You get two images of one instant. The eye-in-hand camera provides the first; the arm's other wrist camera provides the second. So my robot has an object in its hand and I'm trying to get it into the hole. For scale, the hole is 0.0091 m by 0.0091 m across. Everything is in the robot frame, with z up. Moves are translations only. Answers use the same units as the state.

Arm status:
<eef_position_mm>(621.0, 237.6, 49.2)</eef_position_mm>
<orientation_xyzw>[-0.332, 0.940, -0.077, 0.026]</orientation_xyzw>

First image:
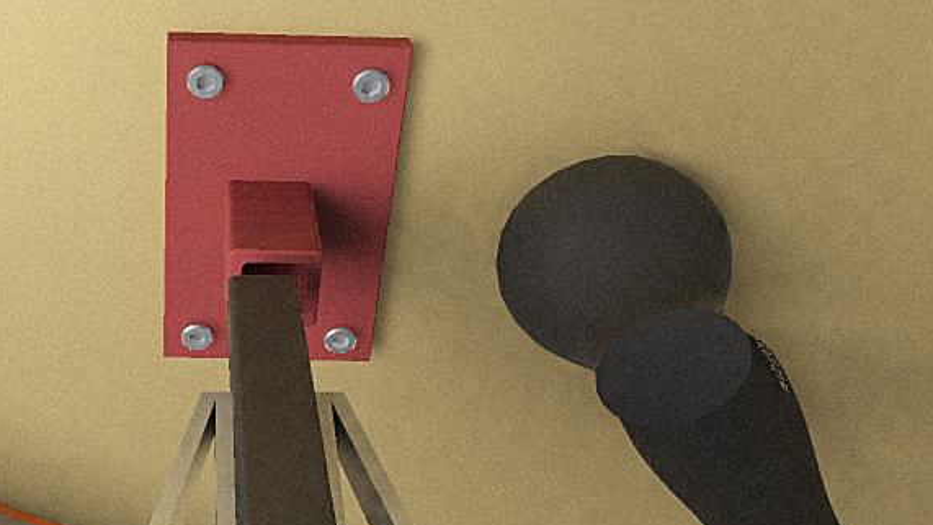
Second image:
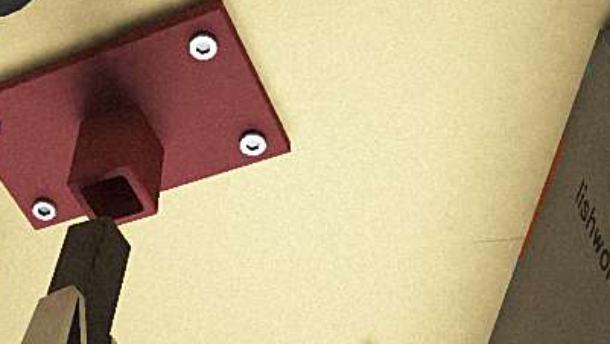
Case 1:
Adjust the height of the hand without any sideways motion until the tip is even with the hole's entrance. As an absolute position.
(621.0, 237.6, 42.4)
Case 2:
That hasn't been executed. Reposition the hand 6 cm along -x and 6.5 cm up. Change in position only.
(-60.0, 0.0, 65.0)
